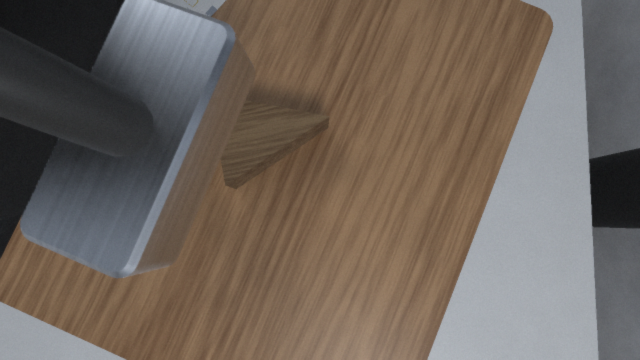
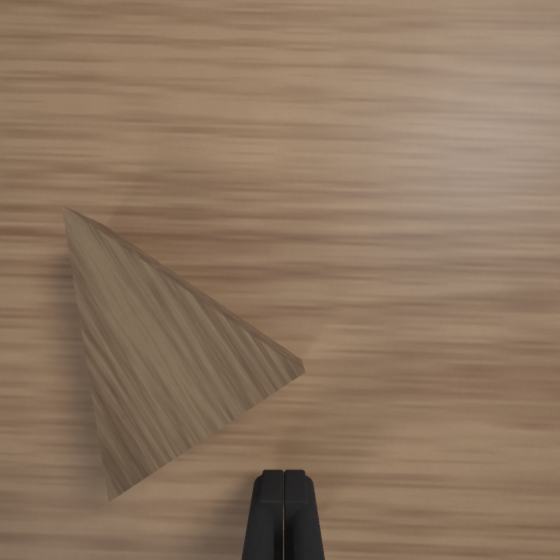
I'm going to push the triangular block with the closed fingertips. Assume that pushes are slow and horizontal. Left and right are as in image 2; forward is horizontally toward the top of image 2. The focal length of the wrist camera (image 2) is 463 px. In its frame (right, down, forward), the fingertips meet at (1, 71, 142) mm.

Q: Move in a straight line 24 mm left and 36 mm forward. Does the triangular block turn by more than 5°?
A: No

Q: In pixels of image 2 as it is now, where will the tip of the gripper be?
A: (206, 393)

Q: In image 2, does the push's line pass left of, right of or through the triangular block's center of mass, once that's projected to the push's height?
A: Through it
